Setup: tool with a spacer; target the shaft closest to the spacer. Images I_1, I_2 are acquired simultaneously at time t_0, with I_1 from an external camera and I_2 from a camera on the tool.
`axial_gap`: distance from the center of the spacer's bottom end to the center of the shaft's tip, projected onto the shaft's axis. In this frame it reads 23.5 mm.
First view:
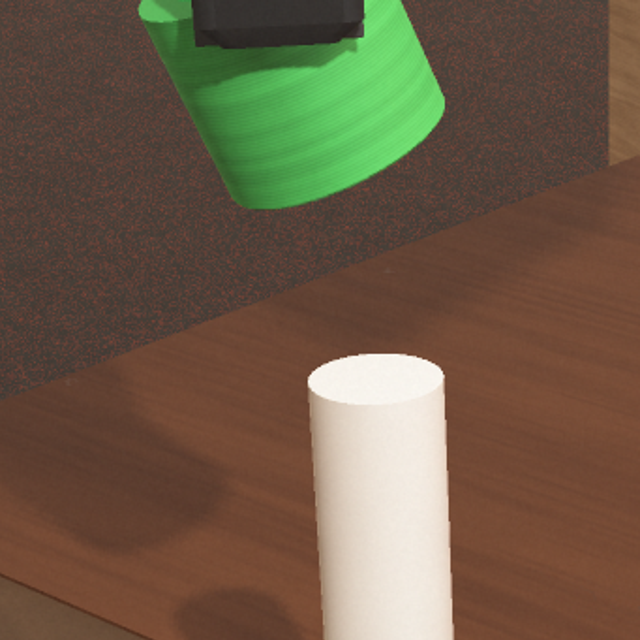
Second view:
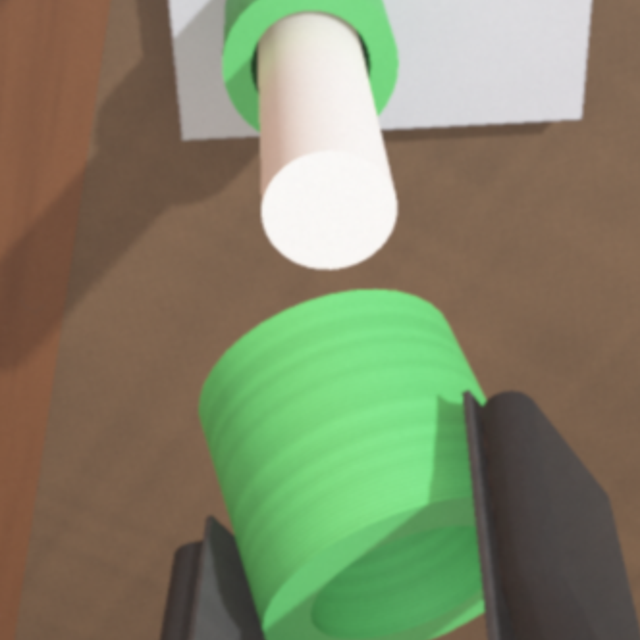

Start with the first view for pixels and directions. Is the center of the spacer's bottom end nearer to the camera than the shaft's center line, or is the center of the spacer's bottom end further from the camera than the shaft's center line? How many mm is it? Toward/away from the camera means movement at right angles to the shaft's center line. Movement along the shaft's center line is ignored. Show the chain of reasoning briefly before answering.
The first view: leading end at (338, 148), shaft at (375, 378)
The second view: leading end at (327, 378), shaft at (329, 211)
Let g be the gap along the axis, d the offset away from the first view's camera, and s the offset to the right in the first view
s ≈ -2.5 mm
In the first view it looks 23.1 mm out along the axis: 0.93 g + 0.37 d = 23.1
In the second view it looks -2.1 mm across the axis (right is positive): -0.91 d - 0.42 s = -2.1
Solving: g = 23.5 mm, d = 3.5 mm
So: further, 3.5 mm
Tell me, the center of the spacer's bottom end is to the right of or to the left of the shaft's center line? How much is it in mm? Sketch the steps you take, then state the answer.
Leading end at (338, 148), shaft at (375, 378)
Gap along the axis ≈ 23.5 mm
Pushed straight on, it lands at (350, 367)
Its miss has a component of 24.5 px to the left
Scale that way ≈ 9.65 px/mm
Offset = 24.5 / 9.65 = 2.5 mm
So: left, 2.5 mm
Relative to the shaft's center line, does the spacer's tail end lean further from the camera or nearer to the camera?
nearer
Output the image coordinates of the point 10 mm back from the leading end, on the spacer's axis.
(296, 60)
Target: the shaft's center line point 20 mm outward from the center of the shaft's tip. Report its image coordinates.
(366, 191)
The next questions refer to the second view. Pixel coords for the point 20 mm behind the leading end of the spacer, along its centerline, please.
(405, 576)
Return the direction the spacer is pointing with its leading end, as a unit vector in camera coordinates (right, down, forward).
[-0.31, -0.70, 0.65]
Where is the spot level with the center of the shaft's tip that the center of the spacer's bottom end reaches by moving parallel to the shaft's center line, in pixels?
(313, 245)
